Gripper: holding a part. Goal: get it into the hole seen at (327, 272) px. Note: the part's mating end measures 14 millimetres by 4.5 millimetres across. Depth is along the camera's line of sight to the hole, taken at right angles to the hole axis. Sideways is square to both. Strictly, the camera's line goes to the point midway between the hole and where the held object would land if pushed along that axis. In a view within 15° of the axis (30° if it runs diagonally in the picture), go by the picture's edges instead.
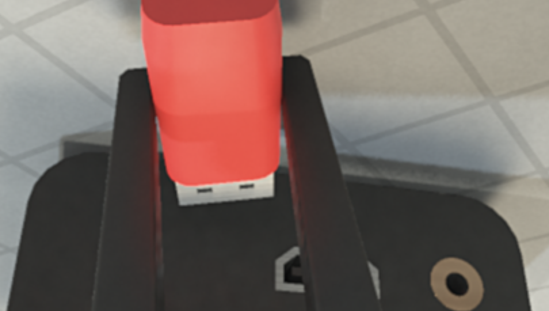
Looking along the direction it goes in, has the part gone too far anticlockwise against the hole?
Yes

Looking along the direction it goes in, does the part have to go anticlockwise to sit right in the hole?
No

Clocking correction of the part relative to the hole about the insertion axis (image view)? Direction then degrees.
CW 7 deg

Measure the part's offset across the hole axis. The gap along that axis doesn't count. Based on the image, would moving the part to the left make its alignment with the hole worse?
Yes

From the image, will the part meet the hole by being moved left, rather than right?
No

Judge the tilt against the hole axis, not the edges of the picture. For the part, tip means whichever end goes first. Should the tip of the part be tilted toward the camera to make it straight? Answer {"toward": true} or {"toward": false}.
{"toward": true}

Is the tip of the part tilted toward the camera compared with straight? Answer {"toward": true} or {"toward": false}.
{"toward": false}

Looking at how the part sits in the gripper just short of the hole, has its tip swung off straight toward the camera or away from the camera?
Its tip has swung 7° away from the camera.

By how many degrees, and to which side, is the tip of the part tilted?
11° to the right
